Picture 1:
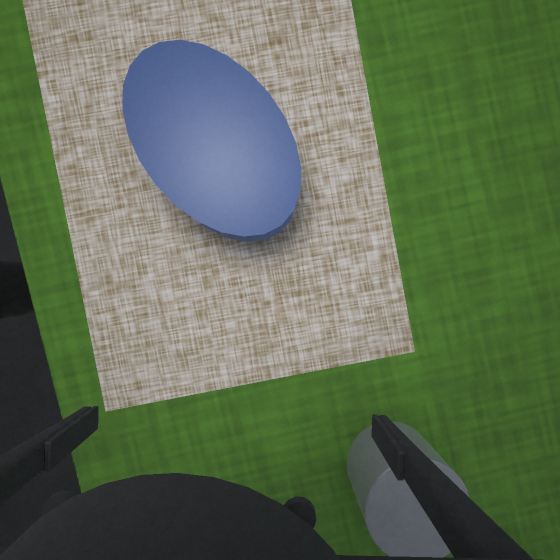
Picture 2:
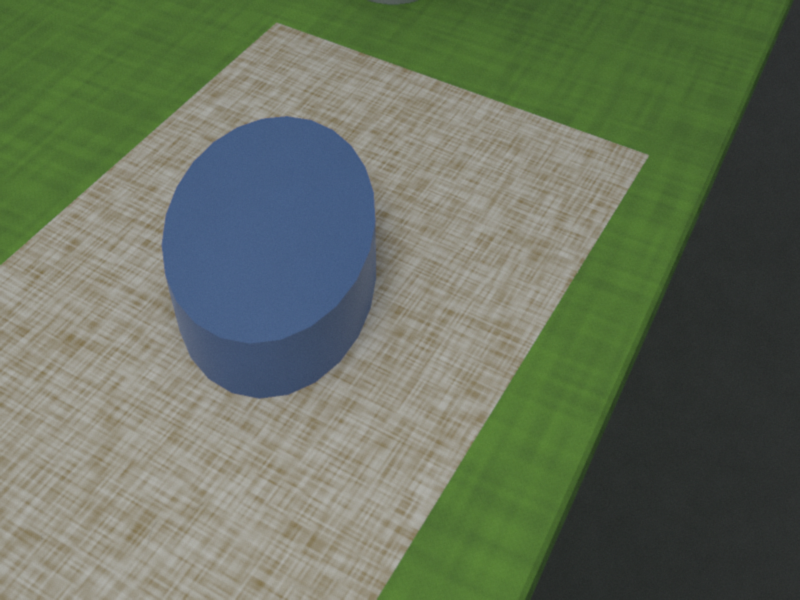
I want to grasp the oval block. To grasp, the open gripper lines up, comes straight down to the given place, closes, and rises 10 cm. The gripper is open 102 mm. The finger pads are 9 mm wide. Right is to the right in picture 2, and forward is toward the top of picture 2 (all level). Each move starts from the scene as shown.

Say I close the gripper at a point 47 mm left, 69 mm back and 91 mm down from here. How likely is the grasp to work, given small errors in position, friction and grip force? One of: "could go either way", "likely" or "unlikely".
unlikely

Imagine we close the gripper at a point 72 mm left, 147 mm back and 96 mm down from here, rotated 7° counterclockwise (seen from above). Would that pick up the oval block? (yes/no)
no

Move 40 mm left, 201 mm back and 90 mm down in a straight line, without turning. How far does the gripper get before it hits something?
About 190 mm

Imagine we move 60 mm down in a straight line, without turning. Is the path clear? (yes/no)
yes

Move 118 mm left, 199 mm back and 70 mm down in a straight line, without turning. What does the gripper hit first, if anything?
Nothing

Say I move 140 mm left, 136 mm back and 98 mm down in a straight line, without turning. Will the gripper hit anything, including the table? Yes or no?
Yes
